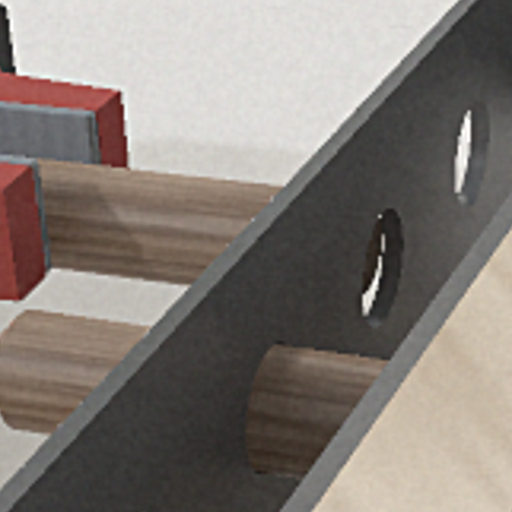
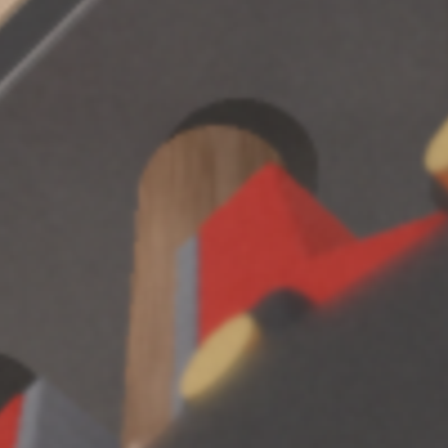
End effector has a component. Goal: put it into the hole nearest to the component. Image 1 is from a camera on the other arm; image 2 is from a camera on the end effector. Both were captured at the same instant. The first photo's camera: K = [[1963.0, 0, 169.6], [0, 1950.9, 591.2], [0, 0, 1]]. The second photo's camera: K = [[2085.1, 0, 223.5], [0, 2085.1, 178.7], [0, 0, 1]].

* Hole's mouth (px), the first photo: (362, 265)
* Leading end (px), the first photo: (368, 253)
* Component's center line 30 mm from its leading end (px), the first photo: (99, 220)
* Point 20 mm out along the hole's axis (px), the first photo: (178, 242)
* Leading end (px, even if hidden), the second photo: (216, 189)
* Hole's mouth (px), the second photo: (239, 173)
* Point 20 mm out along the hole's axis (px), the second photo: (244, 292)
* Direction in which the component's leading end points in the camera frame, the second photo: [-0.01, -0.39, 0.92]
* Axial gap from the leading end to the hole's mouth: 0.1 mm
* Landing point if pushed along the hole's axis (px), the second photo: (216, 188)
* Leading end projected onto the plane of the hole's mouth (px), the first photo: (369, 253)
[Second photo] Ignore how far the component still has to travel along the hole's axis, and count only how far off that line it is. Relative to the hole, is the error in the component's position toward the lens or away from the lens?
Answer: Away from the lens
